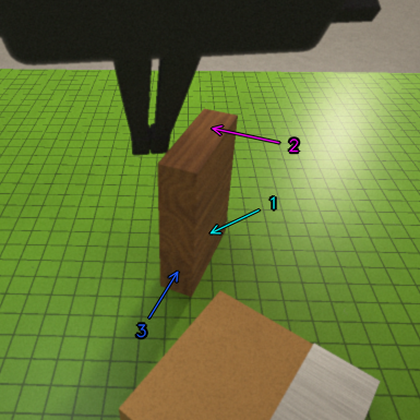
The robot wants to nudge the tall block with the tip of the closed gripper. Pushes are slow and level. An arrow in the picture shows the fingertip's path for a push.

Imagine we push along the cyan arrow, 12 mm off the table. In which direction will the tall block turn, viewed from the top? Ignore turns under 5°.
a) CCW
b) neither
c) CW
a
